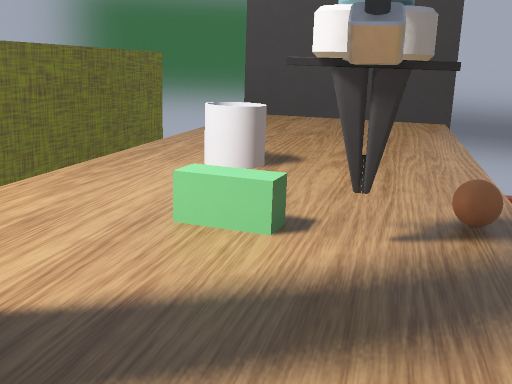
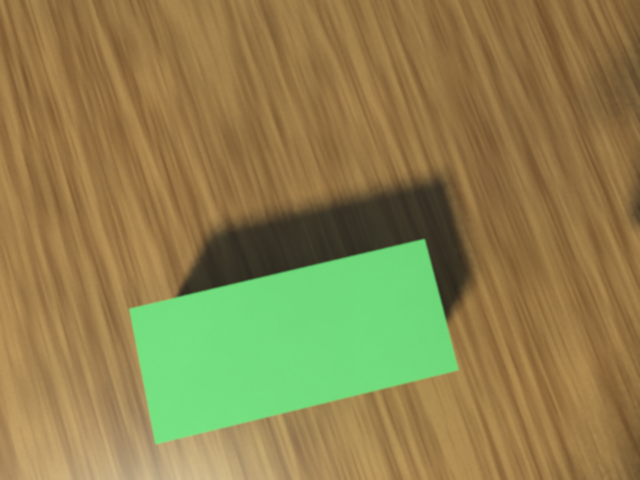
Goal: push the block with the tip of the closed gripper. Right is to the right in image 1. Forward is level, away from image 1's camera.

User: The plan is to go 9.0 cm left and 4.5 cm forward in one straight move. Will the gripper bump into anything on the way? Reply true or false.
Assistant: true
